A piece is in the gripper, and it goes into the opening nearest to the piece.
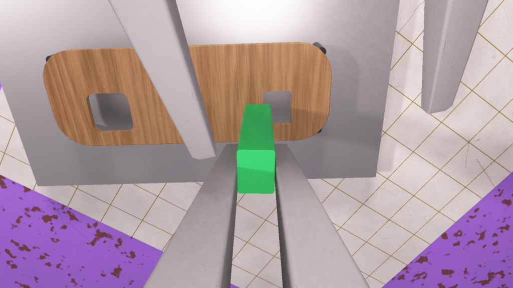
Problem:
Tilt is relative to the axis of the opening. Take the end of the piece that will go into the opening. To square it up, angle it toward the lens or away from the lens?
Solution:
Toward the lens
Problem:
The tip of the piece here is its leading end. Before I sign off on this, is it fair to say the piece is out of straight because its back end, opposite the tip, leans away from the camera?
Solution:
No
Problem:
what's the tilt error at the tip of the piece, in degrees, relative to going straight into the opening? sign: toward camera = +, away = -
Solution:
-4°
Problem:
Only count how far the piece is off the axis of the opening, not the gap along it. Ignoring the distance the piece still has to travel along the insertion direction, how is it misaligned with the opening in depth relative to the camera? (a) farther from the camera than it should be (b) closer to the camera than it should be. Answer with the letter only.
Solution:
a
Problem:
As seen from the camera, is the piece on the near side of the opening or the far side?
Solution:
far
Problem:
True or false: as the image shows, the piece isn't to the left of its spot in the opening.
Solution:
False
